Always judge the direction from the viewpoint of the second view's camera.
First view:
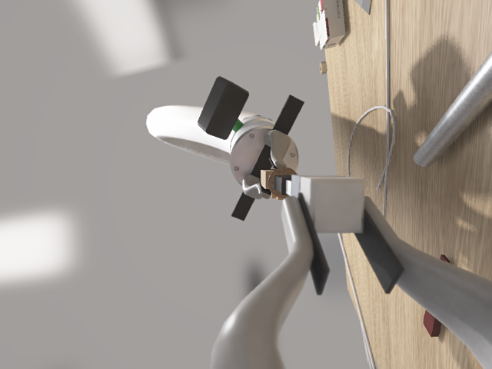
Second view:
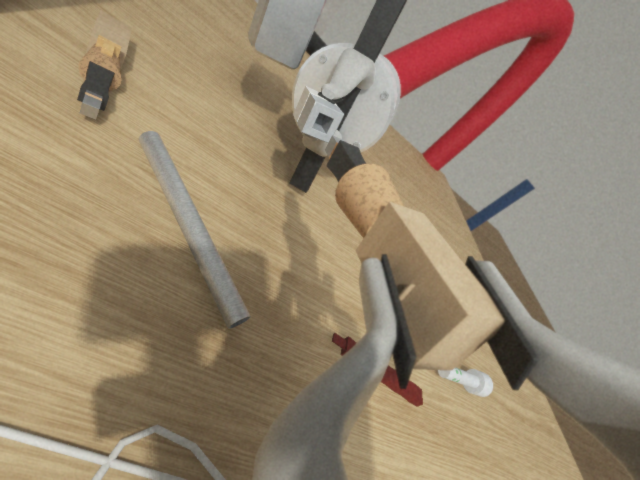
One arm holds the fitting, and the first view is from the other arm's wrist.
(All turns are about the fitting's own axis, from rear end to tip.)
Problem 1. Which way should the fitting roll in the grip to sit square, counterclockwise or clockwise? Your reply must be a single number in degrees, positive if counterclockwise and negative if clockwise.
25
